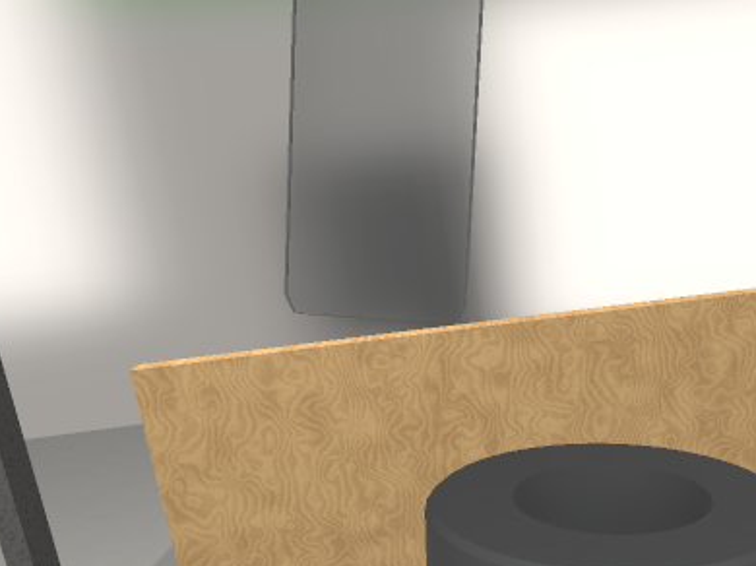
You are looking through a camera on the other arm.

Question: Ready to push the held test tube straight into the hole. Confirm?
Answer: Not yet. Swing the held test tube's rear end 4° left and 10° towards the camera, pivoting on its tip. Move the held test tube 0.0134 m right and 0.0033 m towards the camera. Then push it straight in.
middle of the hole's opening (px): (612, 495)
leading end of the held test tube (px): (376, 319)
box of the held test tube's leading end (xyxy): [293, 312, 456, 325]
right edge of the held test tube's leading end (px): (456, 325)
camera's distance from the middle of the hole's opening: 5.5 cm
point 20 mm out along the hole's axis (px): (625, 133)
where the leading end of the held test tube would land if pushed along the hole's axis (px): (383, 478)
